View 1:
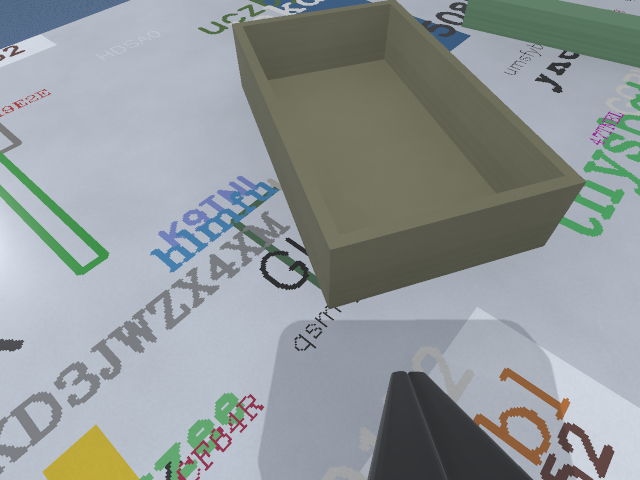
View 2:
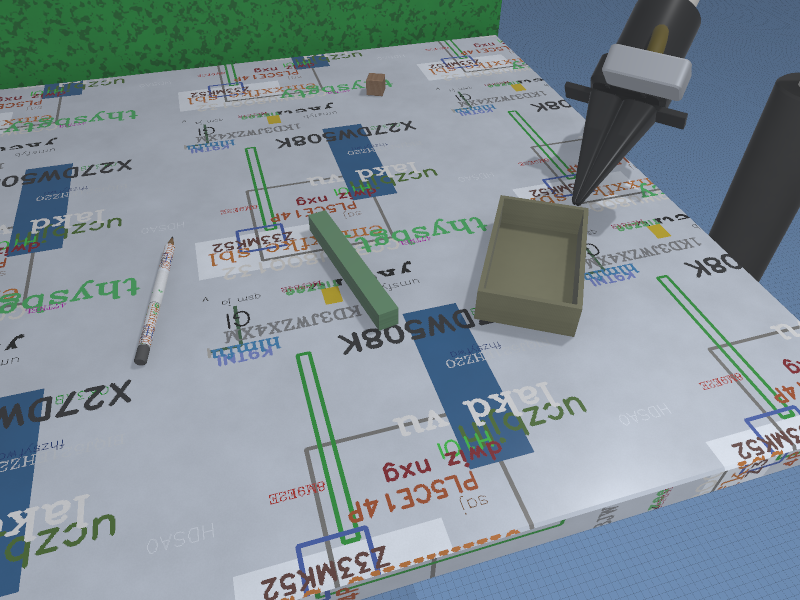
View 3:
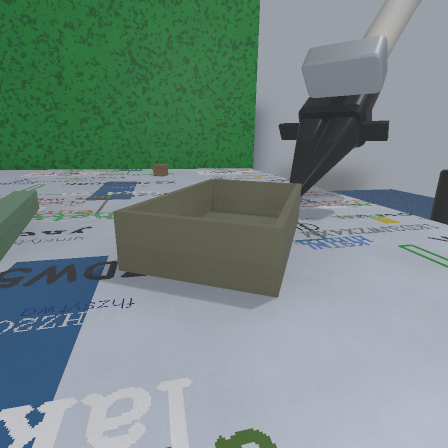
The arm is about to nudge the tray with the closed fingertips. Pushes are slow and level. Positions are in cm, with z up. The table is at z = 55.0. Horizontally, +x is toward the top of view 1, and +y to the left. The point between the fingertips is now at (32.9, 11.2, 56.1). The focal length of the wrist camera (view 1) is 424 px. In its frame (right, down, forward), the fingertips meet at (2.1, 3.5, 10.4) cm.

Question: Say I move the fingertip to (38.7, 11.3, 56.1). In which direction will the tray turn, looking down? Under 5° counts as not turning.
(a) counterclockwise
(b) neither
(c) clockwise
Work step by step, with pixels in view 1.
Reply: The push goes from (406, 383) to (380, 208).
In view 1, it goes mostly up.
The center of mass is at (367, 131).
The push's line passes through the center of mass.
Pushing up, through the center of mass, slides it with almost no turn.
Answer: b
